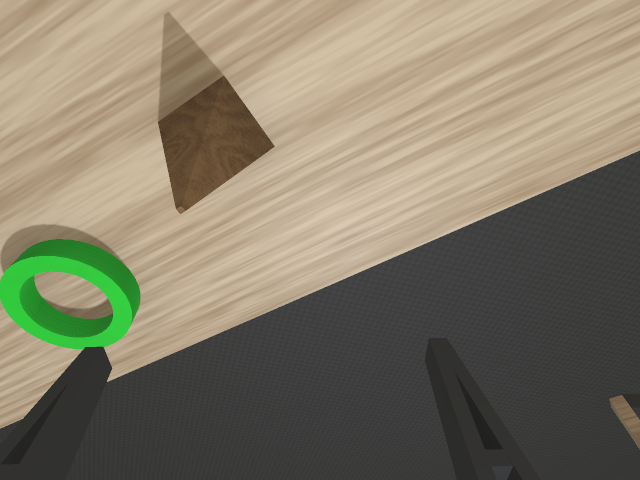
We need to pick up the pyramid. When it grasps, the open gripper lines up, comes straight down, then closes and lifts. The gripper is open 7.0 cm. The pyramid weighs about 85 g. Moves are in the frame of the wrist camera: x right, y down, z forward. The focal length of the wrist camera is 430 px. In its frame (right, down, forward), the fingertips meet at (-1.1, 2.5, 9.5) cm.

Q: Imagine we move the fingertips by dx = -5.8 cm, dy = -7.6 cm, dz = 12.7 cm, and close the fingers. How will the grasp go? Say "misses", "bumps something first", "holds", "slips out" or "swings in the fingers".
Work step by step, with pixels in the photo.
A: Open fingertips: (116, 143) and (252, 141)
Their height above the table: 9.2 cm
Way in: clear.
Between the pads: nothing. They close 1.7 cm to the side of it.
Answer: misses
